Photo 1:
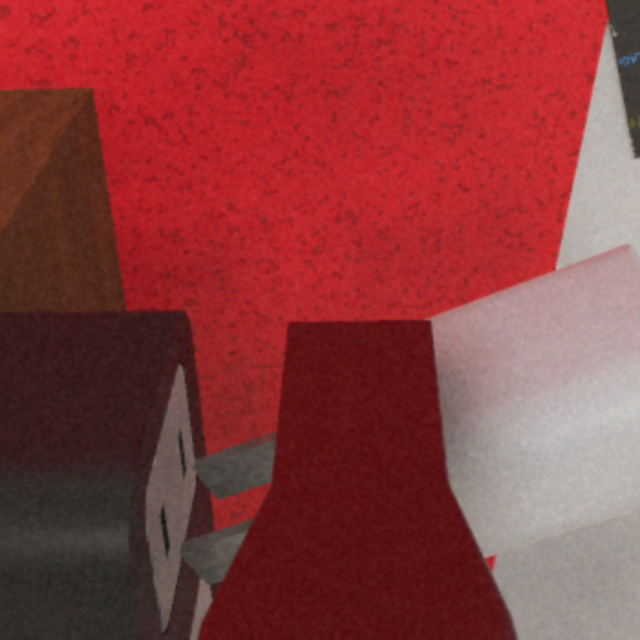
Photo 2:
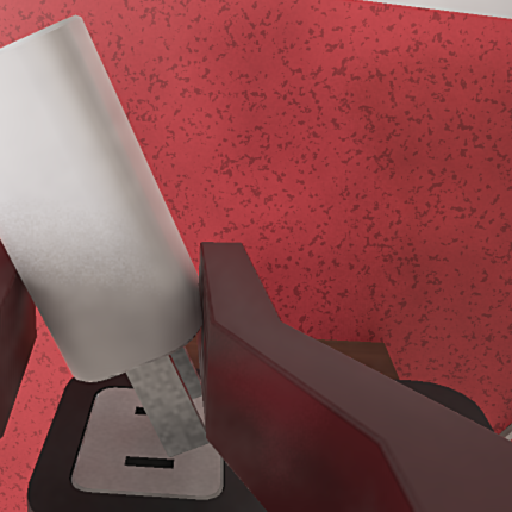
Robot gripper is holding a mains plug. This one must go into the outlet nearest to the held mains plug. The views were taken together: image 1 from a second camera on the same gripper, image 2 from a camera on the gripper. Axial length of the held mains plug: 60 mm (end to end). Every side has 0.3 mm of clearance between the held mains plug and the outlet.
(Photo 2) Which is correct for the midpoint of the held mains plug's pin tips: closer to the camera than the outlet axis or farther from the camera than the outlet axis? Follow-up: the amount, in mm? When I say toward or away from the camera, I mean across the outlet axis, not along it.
0.0 mm
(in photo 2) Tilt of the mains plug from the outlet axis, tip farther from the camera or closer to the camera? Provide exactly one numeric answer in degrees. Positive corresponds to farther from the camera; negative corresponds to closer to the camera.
0
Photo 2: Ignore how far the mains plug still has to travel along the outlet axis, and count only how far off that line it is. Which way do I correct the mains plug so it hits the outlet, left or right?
left
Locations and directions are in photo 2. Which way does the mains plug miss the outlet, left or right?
right
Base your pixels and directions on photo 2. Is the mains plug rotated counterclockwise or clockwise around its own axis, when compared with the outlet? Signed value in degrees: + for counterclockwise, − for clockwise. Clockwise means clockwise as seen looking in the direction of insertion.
5
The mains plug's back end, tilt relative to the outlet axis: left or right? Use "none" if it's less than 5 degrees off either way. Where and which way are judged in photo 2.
left
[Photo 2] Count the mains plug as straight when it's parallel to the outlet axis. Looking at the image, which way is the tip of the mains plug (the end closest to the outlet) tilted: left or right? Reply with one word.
right
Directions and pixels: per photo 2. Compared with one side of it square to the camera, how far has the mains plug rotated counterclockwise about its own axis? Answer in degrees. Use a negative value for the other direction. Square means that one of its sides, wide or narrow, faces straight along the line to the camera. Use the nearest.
-13
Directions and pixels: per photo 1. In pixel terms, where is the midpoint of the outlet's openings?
[174, 490]
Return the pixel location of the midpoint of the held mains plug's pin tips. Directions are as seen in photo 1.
[198, 521]
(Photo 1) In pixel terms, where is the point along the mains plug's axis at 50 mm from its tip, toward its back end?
[591, 385]
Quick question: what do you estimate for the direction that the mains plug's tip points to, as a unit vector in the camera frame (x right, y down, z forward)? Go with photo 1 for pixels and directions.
[-0.90, 0.37, 0.22]
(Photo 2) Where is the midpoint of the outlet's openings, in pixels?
[153, 435]
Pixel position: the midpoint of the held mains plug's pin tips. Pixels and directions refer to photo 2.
[188, 423]
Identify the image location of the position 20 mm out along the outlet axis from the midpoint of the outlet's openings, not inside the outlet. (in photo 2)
[154, 315]
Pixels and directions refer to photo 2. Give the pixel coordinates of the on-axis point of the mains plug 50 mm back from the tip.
[40, 118]
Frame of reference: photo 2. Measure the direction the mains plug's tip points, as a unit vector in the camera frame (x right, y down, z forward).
[0.40, 0.88, 0.27]
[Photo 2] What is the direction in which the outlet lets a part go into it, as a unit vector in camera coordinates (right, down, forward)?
[-0.01, 0.95, 0.32]
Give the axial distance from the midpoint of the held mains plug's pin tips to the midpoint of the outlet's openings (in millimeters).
2.4 mm
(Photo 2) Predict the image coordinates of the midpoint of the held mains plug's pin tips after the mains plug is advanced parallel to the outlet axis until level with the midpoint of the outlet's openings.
[188, 436]
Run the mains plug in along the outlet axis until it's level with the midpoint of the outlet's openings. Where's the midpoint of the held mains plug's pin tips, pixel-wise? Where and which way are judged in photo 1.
[178, 521]
